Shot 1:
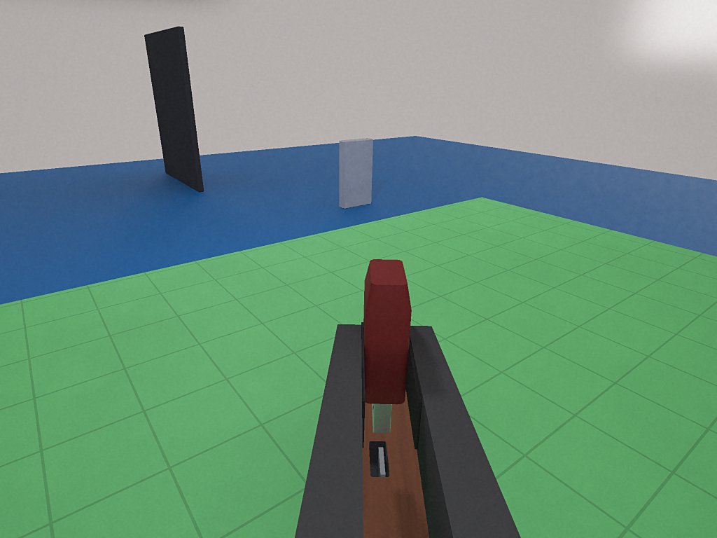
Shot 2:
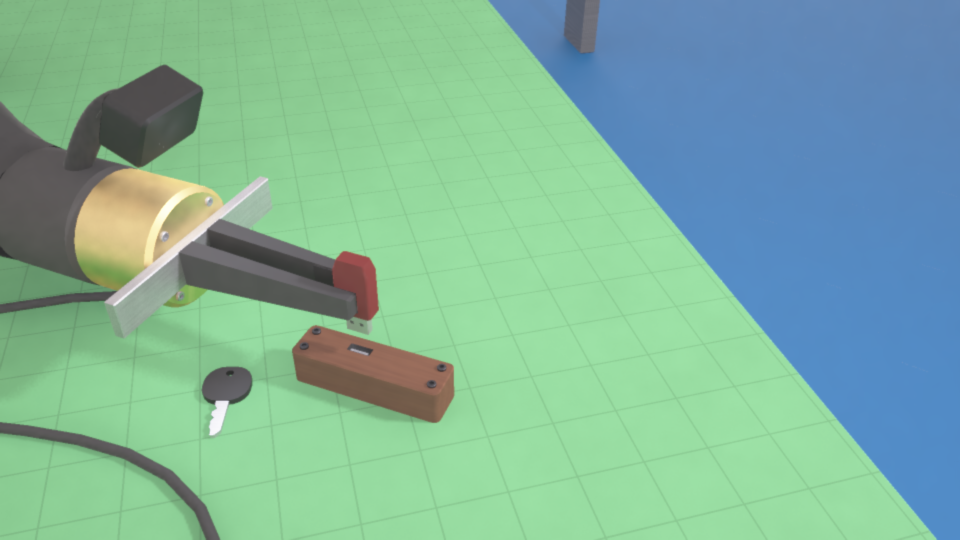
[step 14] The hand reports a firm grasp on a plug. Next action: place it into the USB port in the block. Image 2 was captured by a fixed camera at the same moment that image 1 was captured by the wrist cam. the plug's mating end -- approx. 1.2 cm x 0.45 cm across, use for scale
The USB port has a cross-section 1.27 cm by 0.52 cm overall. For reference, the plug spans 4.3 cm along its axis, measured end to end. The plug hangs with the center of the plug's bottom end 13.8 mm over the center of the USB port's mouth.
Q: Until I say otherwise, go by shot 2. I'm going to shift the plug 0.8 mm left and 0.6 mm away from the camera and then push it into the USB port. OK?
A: Yes. It's already straight, so go ahead.

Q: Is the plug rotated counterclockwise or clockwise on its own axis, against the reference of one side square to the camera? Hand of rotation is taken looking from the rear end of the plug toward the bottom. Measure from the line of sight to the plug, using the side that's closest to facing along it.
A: Clockwise
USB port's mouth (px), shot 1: [378, 458]
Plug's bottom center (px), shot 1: [380, 417]
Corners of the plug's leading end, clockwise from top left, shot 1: [371, 402], [387, 402], [390, 434], [372, 433]
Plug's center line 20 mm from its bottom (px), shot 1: [383, 355]
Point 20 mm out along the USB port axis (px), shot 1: [381, 401]
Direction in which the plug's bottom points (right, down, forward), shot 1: [-0.01, 0.92, 0.40]
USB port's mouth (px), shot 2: [360, 349]
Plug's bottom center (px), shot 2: [359, 329]
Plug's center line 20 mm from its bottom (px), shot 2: [356, 297]
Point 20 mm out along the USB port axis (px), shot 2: [357, 319]
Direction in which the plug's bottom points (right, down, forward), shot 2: [-0.02, 0.80, 0.61]
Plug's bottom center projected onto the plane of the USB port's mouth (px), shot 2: [361, 350]
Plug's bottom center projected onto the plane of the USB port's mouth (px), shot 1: [378, 455]
